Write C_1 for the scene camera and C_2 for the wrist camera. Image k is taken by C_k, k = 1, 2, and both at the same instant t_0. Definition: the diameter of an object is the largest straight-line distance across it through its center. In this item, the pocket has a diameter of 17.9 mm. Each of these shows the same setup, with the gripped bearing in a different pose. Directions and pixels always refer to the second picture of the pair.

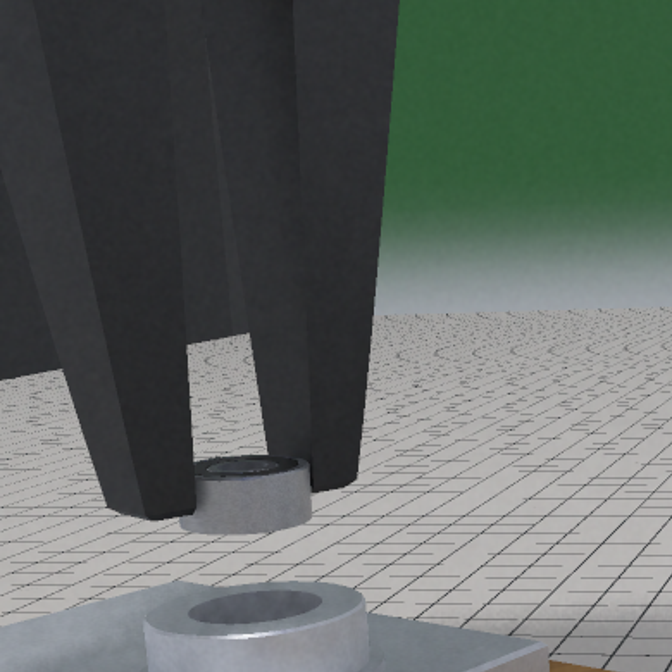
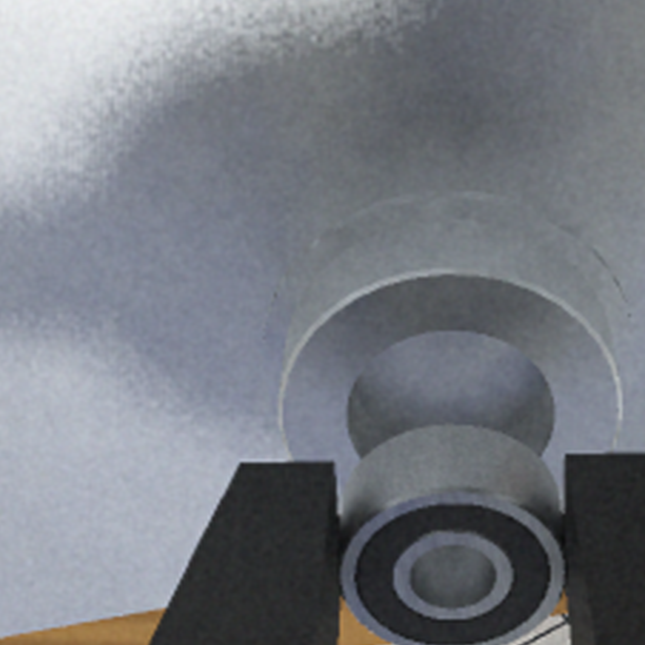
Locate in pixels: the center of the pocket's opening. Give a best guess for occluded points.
(450, 417)
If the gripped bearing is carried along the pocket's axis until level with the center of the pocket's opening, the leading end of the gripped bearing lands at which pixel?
(448, 419)

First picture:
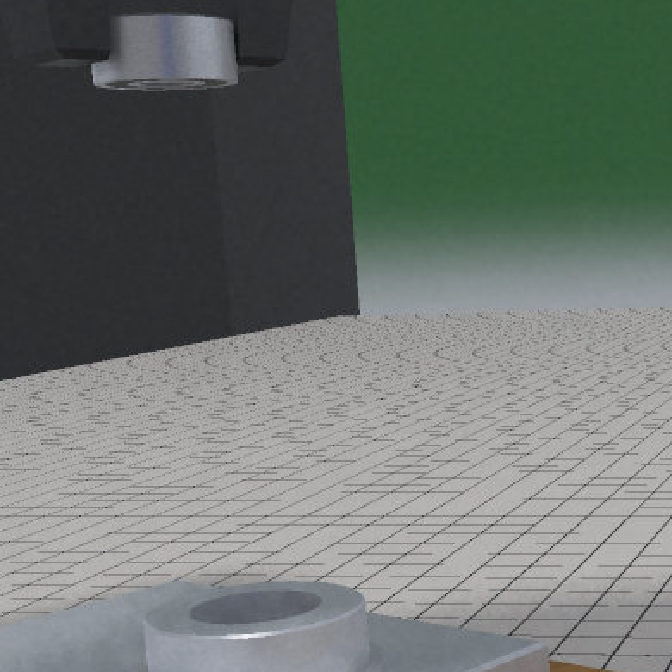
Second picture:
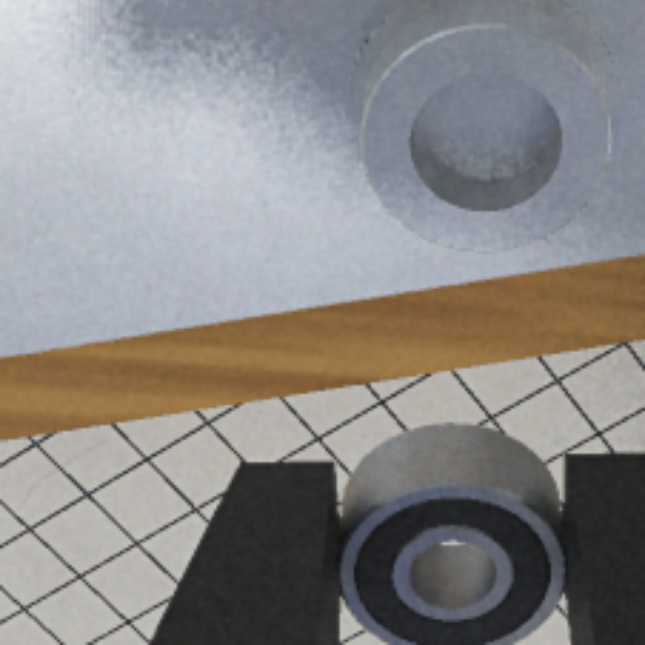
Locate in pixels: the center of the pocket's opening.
(486, 143)
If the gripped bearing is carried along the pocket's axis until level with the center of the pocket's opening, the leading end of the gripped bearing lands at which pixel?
(441, 139)

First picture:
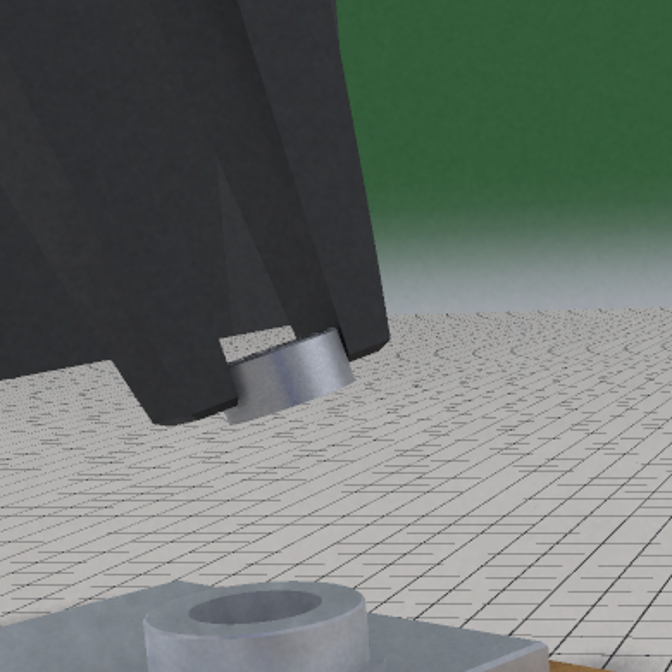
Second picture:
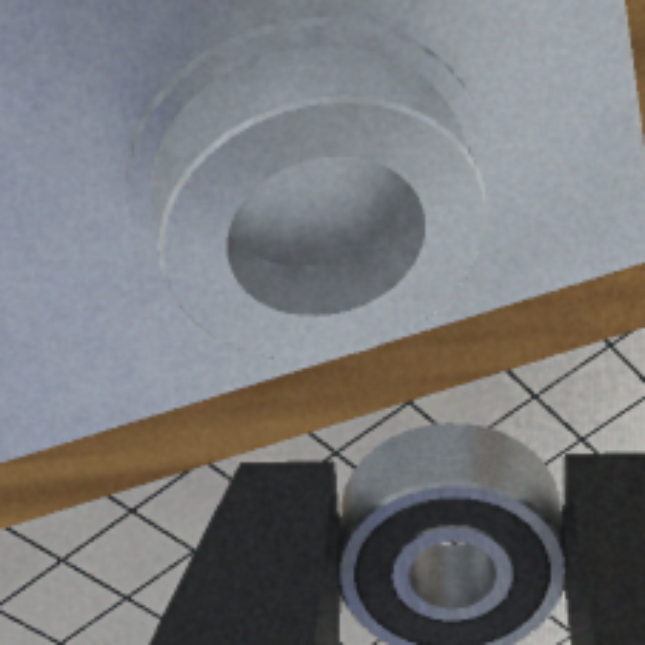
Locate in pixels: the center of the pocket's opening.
(327, 239)
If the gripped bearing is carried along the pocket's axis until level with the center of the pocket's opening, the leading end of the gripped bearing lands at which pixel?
(379, 288)

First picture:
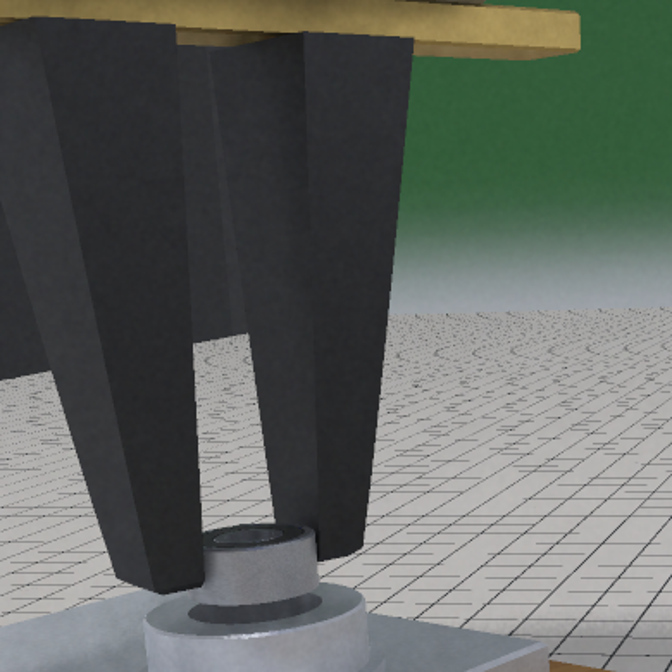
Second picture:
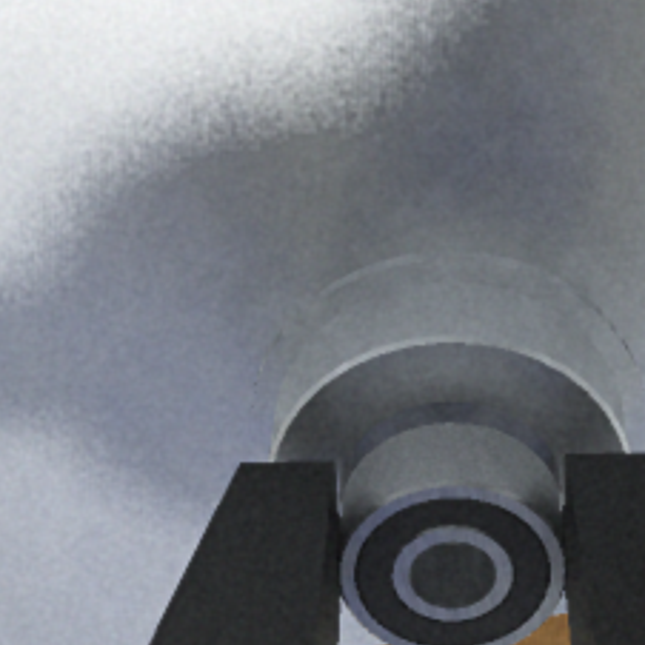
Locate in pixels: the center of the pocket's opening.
(450, 493)
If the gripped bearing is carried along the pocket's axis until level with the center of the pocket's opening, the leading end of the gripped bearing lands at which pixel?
(450, 493)

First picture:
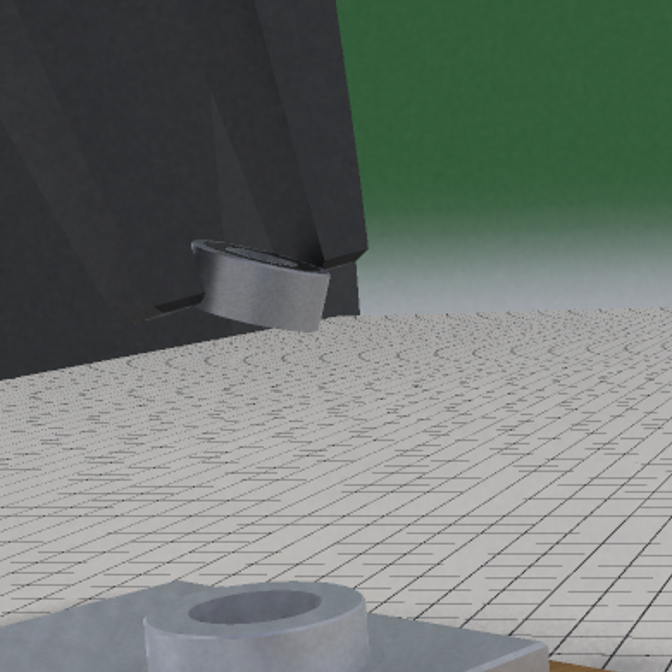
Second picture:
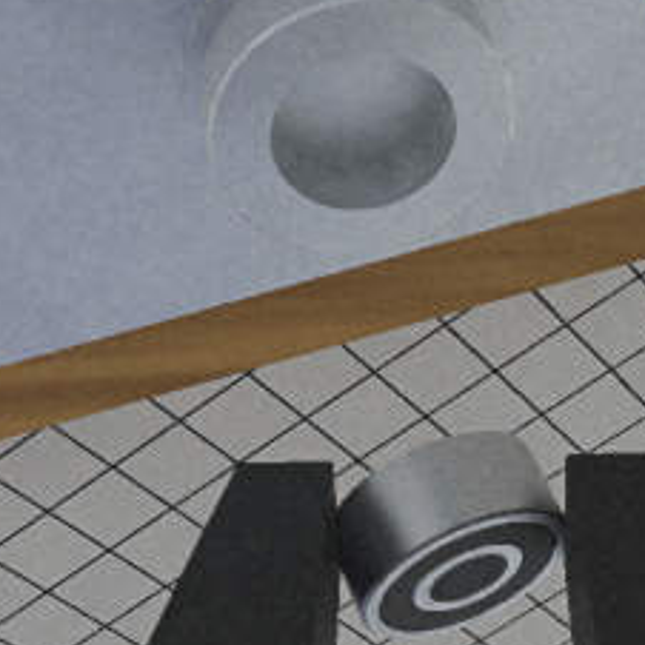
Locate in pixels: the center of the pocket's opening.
(364, 134)
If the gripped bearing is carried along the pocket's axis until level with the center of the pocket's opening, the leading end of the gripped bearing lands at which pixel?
(358, 198)

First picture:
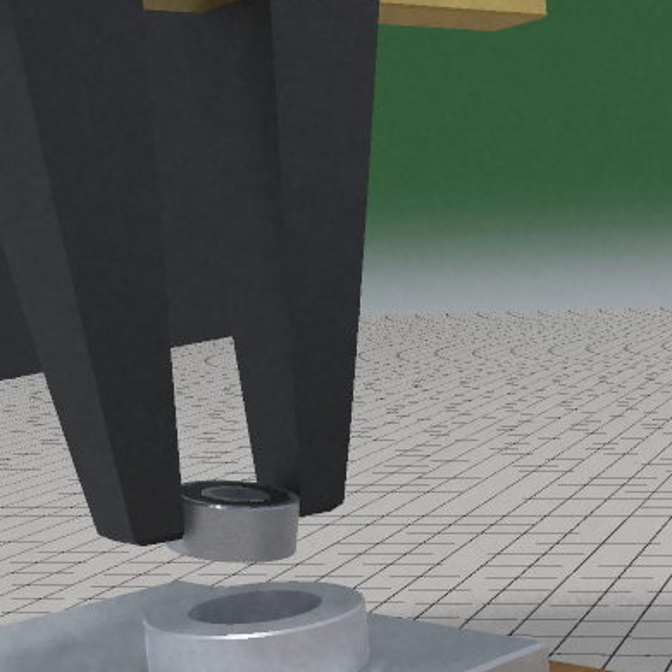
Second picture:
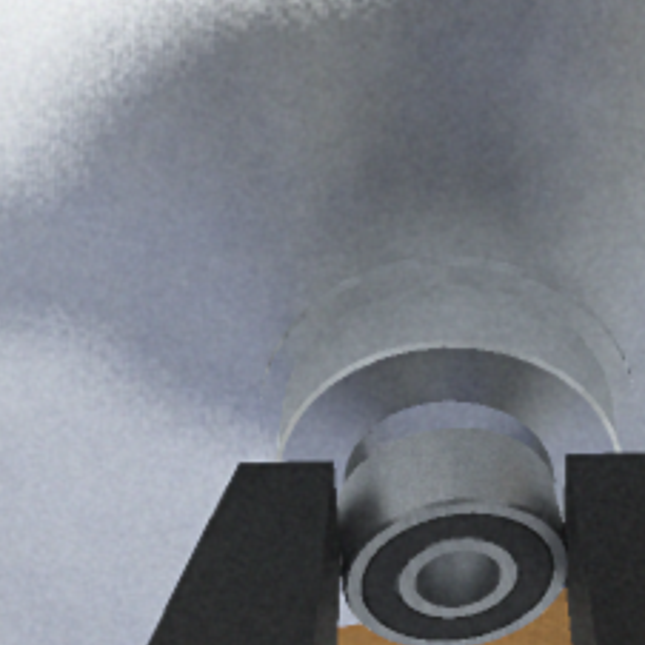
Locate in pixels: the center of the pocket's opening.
(449, 485)
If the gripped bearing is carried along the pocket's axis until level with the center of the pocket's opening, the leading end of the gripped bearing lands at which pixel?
(444, 442)
